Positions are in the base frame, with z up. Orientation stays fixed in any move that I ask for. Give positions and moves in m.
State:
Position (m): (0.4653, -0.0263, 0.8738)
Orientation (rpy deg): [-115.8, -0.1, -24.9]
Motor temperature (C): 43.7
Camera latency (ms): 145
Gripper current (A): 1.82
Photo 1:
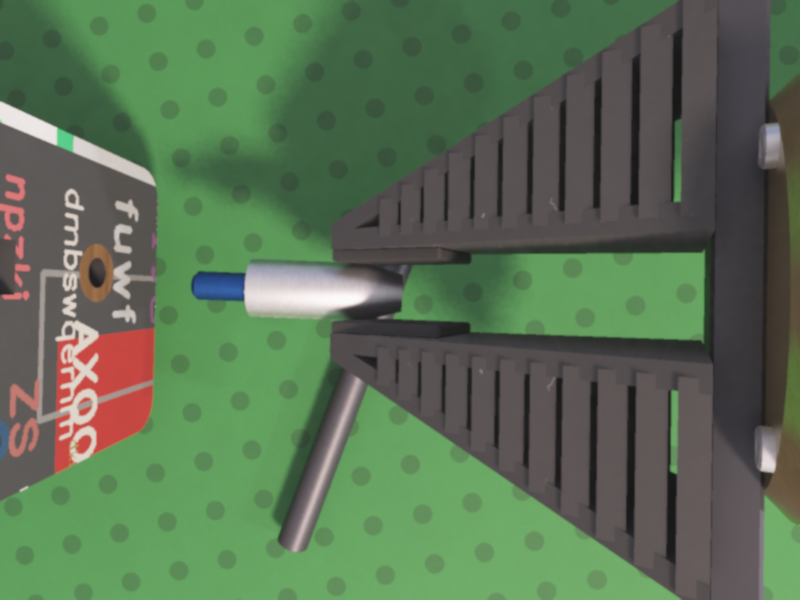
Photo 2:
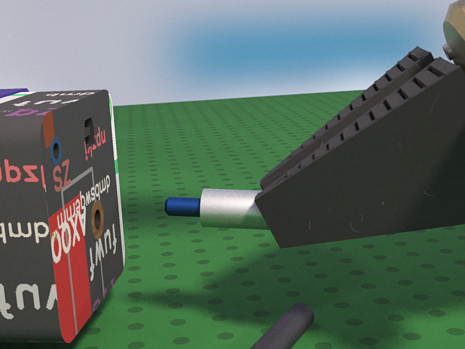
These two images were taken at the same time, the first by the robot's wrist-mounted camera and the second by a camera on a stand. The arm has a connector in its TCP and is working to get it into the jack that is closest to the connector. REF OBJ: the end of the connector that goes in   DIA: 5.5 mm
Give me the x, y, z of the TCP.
(0.4653, -0.0263, 0.8738)
